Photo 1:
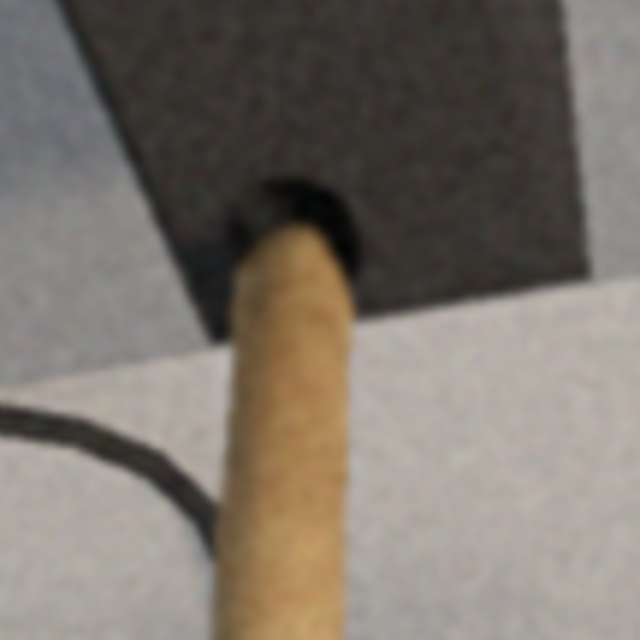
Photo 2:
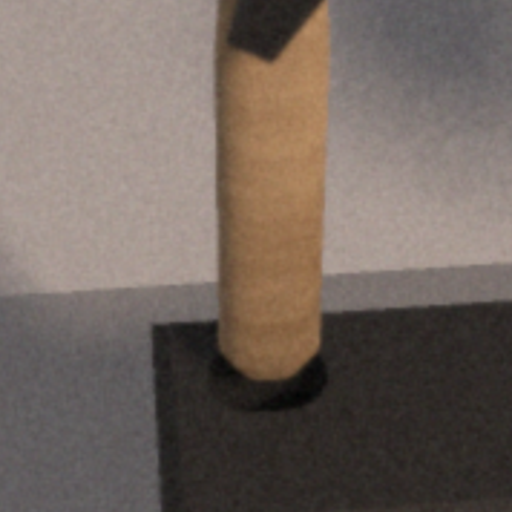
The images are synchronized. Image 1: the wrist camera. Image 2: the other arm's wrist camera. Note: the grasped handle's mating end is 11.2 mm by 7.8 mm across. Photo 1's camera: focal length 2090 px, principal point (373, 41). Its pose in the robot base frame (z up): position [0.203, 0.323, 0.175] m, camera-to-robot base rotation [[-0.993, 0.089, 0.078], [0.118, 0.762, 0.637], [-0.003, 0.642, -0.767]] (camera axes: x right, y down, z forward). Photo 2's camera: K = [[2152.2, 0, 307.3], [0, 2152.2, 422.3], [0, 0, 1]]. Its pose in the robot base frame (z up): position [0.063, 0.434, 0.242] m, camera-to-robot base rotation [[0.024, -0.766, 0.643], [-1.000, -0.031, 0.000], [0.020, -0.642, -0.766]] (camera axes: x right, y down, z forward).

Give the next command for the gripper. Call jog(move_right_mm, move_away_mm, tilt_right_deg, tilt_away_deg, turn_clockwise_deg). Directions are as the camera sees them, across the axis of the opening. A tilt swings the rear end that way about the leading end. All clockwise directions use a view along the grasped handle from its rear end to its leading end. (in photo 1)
jog(-0.2, 0.2, 0, 0, 0)
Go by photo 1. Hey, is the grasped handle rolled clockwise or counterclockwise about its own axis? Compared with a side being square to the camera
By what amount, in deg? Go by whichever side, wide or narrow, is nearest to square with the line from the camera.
Counterclockwise, 18°
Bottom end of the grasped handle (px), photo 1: (296, 259)
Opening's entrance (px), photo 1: (295, 238)
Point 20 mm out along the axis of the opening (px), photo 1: (286, 439)
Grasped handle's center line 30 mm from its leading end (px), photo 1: (280, 585)
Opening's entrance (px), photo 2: (267, 376)
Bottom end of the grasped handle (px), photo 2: (268, 363)
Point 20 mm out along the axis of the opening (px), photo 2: (268, 251)
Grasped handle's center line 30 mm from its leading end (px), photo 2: (271, 166)
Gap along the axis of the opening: 2.4 mm
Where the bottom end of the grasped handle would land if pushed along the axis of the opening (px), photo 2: (268, 378)
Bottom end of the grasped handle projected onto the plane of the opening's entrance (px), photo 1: (297, 236)
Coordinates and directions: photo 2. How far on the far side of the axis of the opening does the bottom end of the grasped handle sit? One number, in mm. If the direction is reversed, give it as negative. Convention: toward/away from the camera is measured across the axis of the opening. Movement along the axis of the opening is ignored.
-0.2
